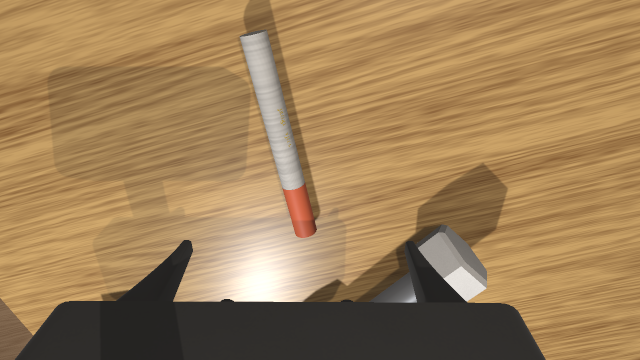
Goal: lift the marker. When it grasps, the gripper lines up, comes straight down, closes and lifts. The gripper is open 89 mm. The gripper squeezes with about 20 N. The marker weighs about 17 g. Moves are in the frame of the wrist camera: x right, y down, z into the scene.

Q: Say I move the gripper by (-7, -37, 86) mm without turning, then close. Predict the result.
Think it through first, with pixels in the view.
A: Open fingertips: (223, 165) and (364, 165)
Their height above the table: 21 mm
Way in: clear.
Between the pads: nothing. They close 5 mm short of it.
Answer: The fingers miss it, and close on air.
